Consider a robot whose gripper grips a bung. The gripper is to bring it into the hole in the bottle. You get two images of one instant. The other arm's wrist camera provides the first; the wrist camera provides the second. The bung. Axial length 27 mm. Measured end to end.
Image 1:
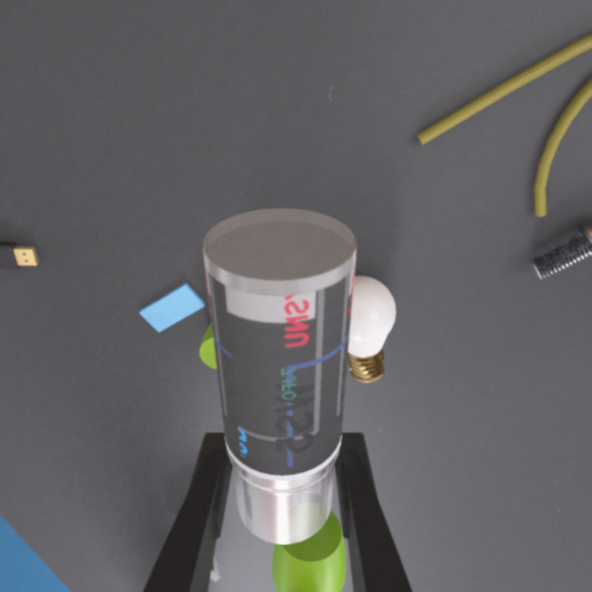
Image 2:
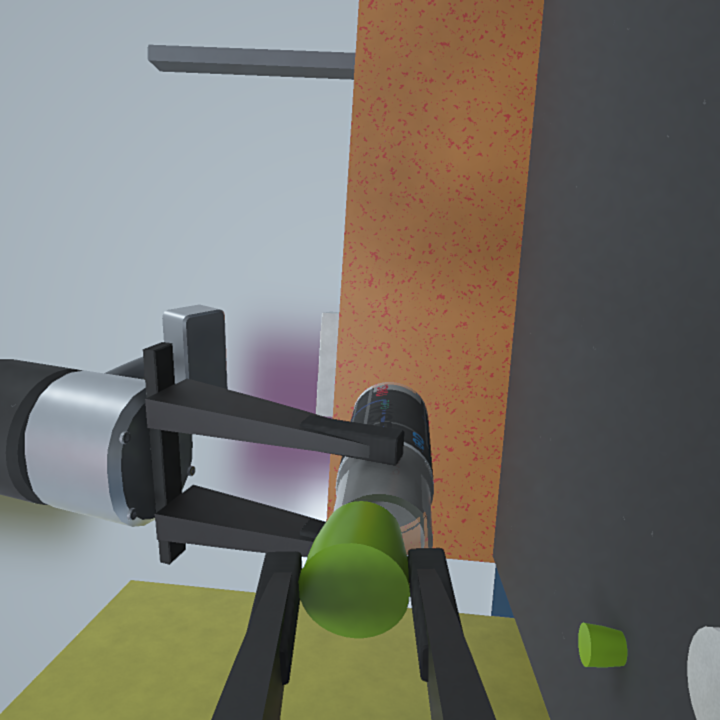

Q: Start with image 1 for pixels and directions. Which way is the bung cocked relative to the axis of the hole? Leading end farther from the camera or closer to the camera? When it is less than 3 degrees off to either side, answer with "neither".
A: neither
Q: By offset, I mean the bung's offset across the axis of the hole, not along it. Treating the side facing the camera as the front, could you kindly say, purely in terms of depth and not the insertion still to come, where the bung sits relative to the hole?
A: In front of it
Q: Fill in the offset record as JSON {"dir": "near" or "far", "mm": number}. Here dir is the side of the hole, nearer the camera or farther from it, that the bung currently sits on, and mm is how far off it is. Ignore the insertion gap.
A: {"dir": "near", "mm": 5}
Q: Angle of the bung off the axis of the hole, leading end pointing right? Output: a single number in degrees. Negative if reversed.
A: 0
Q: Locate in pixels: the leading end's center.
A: [310, 530]
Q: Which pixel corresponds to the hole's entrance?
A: [284, 498]
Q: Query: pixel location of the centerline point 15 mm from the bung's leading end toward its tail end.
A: [309, 552]
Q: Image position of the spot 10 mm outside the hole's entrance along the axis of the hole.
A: [284, 514]
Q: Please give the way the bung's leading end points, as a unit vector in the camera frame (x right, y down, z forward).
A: [0.00, -0.84, -0.54]
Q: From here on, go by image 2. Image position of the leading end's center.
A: [363, 535]
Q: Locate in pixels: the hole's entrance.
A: [380, 540]
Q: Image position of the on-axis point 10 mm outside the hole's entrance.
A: [379, 558]
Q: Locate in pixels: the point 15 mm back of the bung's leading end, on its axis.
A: [358, 564]
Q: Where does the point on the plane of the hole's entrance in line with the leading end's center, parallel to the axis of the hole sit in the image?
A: [365, 514]
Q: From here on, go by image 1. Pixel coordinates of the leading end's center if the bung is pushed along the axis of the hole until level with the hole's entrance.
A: [310, 511]
